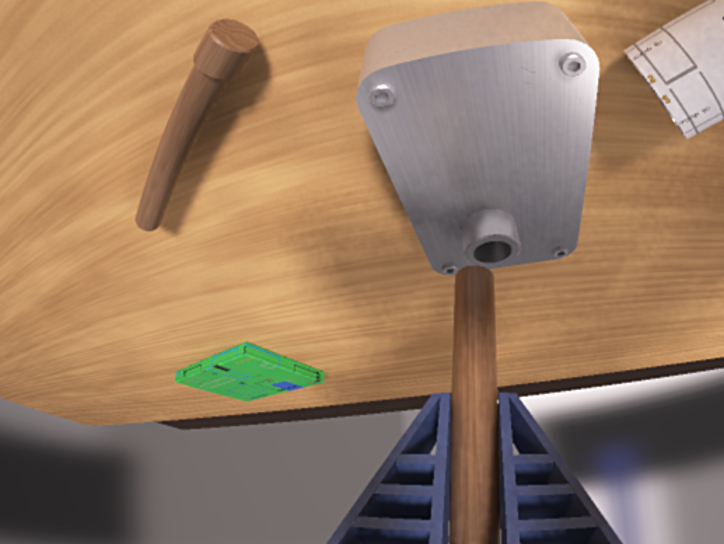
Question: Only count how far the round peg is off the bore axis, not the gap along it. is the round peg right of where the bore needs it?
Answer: no
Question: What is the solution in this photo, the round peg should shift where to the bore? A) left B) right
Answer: B
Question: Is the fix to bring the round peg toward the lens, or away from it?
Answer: Away from the lens, 1.7 mm.
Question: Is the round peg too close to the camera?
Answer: Yes.
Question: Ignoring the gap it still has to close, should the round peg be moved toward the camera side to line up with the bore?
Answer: No
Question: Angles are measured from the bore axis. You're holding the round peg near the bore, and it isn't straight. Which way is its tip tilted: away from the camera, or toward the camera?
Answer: away
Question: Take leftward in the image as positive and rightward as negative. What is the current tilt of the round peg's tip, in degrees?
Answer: -6°
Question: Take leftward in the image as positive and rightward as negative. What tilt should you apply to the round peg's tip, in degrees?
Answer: 6°
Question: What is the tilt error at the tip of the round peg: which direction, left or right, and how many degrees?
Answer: Right, 6°
